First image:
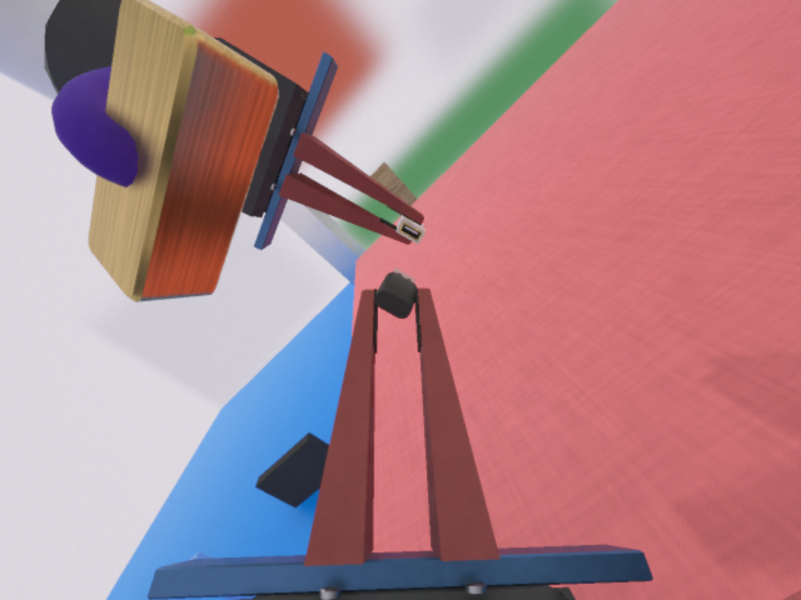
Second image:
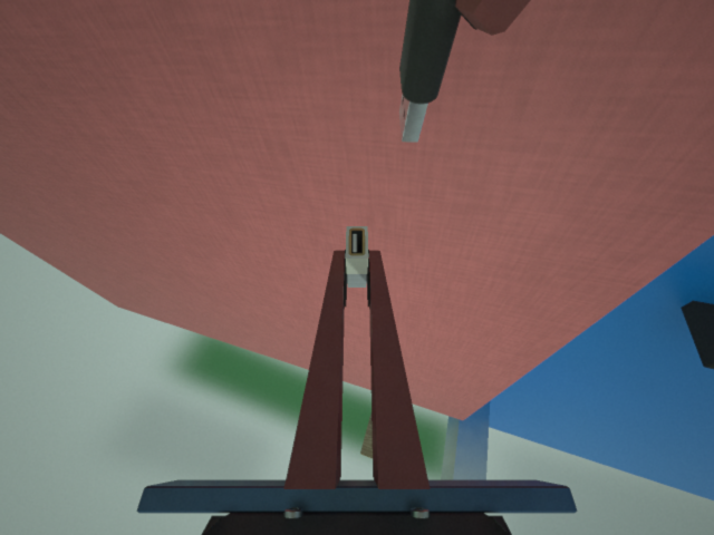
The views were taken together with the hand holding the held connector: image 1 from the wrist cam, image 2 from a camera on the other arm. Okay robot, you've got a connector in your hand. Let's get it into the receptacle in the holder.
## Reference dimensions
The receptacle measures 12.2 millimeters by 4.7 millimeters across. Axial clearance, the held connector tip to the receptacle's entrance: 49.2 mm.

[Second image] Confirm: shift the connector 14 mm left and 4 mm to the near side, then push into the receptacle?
Not yet. Tilt the connector's rear end 6.2° to the far side, pivoting on its tip. Then make that move, and guide it straight in.
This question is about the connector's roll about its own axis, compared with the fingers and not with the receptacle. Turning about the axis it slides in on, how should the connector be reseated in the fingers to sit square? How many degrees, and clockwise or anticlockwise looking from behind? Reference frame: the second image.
30.0 degrees anticlockwise
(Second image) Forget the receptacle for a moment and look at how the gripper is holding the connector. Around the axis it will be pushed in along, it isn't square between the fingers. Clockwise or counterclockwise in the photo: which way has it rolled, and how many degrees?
clockwise, 30.0 degrees
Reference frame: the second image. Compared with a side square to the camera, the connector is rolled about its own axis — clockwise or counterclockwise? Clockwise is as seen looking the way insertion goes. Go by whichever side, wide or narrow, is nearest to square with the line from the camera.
Counterclockwise
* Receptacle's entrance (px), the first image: (410, 231)
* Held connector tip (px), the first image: (403, 277)
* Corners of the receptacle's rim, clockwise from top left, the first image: (404, 223), (420, 233), (417, 239), (400, 230)
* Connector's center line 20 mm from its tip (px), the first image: (398, 289)
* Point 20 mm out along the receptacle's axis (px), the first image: (411, 238)
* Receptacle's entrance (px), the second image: (356, 241)
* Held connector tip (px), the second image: (408, 127)
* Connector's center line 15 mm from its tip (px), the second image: (420, 69)
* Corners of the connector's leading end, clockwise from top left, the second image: (398, 112), (414, 112), (418, 142), (401, 142)
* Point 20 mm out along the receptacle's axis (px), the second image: (356, 208)
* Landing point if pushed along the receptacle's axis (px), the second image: (390, 236)
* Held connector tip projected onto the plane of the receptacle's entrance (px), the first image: (404, 252)
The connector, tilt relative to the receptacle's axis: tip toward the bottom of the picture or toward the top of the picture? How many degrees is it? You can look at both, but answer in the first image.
2.1° down
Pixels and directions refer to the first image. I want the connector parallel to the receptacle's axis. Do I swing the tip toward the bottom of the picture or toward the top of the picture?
Up
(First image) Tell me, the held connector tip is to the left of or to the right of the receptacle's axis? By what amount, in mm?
4 mm left
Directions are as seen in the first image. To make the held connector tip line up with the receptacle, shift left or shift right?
Right
